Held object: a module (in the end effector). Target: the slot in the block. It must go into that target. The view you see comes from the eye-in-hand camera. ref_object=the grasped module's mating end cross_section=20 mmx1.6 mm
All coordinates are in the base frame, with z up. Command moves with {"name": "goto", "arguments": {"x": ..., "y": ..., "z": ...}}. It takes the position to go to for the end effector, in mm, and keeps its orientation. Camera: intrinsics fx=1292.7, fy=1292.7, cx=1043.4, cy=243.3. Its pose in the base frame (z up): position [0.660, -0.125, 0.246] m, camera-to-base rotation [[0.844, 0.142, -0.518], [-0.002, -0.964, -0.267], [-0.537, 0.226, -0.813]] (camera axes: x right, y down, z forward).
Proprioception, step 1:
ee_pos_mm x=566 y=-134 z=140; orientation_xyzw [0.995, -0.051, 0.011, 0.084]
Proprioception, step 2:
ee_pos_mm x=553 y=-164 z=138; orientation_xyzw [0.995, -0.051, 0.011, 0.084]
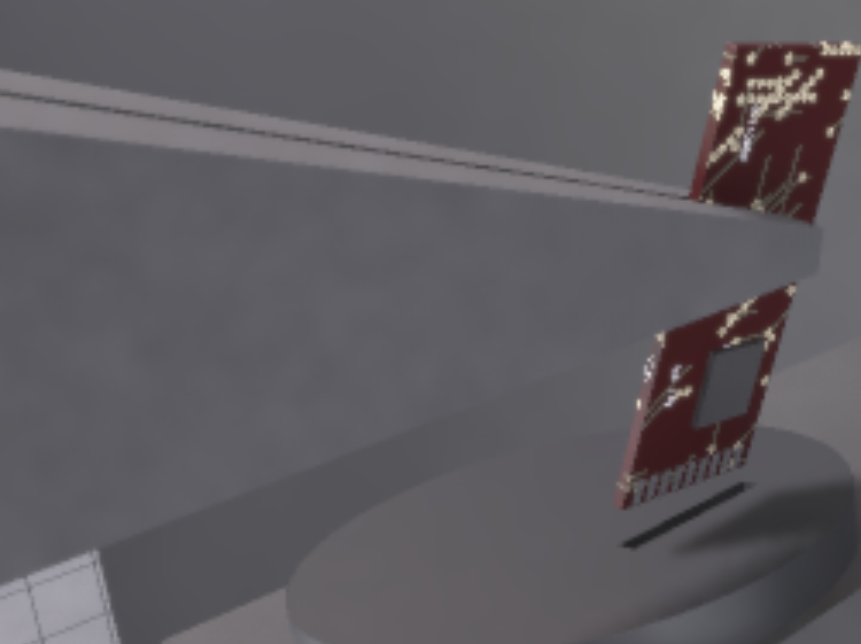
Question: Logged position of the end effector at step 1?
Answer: x=566 y=-134 z=140
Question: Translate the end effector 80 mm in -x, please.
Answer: {"name": "goto", "arguments": {"x": 473, "y": -164, "z": 138}}
